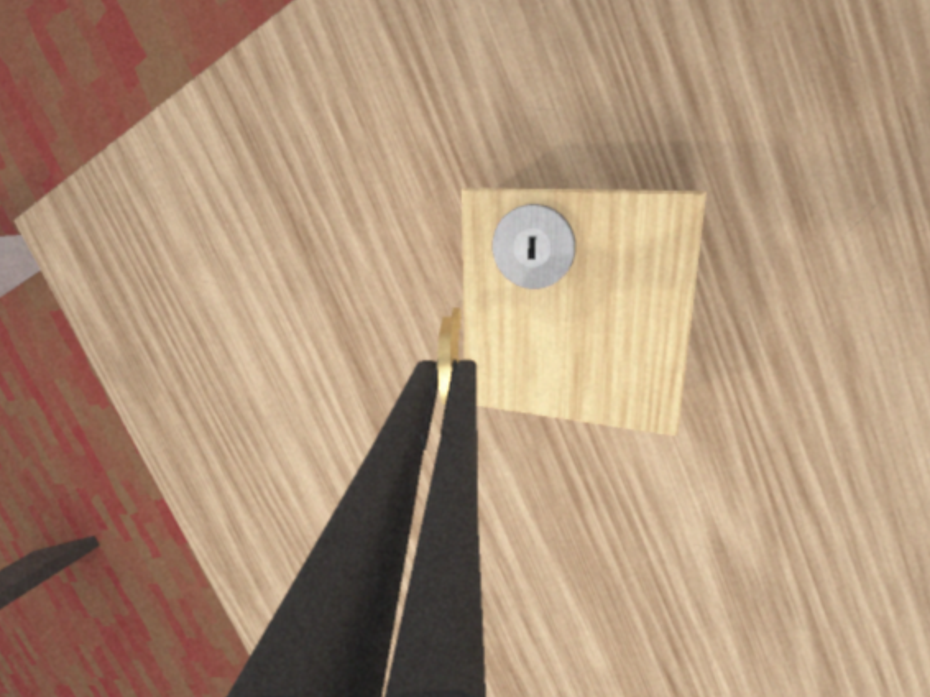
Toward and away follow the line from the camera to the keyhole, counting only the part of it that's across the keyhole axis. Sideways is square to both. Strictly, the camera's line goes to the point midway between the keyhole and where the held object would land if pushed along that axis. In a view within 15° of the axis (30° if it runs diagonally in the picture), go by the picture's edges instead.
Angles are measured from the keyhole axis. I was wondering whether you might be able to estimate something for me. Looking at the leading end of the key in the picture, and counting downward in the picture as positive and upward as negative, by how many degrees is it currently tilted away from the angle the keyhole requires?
-17.1°

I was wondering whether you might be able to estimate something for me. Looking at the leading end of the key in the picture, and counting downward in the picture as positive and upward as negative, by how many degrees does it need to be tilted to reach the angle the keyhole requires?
+17.1°

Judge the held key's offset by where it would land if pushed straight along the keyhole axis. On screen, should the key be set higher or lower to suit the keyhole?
higher

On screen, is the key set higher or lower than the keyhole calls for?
lower

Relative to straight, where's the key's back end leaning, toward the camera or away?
It's leaning toward the camera.

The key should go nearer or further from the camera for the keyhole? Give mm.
Nearer, 39.7 mm.

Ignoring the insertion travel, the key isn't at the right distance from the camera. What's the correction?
Bring it closer to the camera.

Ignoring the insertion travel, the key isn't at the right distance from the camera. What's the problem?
It's too far from the camera.
